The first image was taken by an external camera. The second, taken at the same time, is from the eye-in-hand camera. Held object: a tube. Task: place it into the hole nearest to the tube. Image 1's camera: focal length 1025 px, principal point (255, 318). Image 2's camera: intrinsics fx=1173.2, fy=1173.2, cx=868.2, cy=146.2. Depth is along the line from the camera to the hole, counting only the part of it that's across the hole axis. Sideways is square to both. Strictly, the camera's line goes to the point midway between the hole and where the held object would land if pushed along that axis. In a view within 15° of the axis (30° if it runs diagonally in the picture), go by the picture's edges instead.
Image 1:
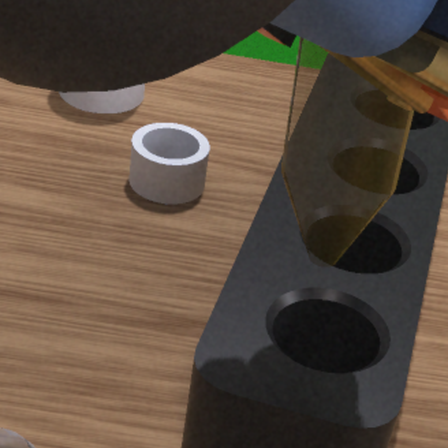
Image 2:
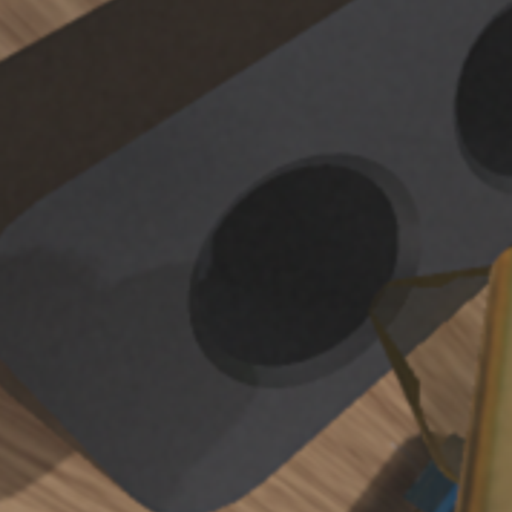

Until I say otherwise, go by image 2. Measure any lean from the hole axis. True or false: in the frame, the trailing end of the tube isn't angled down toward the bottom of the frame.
True
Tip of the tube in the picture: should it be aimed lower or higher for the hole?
higher
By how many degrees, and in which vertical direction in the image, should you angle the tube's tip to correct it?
1.6° up
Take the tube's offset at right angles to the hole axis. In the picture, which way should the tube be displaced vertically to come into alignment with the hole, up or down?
Down
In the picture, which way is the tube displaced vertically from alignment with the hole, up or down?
Up
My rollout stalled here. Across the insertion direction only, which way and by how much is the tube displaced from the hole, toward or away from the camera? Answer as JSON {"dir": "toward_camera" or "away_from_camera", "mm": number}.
{"dir": "toward_camera", "mm": 4.9}
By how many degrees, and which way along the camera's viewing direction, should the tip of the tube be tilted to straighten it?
1.6° toward the camera
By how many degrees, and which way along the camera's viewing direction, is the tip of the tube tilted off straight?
1.6° away from the camera
